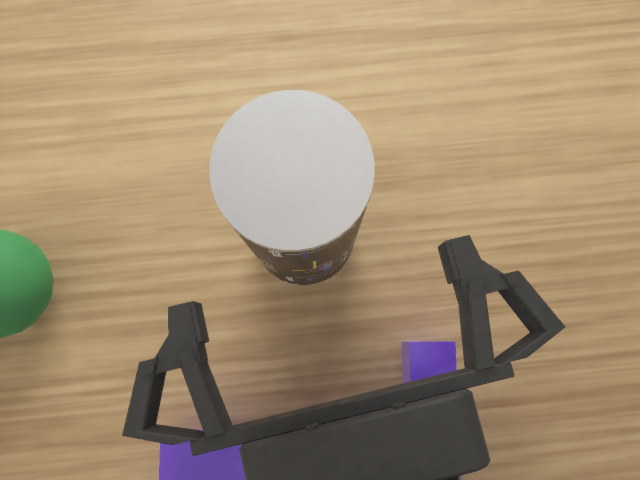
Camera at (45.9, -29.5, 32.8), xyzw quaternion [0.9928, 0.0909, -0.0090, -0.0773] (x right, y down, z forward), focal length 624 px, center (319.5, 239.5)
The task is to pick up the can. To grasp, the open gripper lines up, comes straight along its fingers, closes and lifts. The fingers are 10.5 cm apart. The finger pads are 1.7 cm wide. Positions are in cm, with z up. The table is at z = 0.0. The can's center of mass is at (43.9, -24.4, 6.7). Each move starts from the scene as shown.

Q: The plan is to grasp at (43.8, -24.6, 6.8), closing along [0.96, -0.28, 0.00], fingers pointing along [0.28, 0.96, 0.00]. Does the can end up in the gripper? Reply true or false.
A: true

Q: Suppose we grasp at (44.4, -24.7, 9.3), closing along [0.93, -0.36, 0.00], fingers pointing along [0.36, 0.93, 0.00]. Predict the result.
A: It's held firmly, and lifts cleanly.
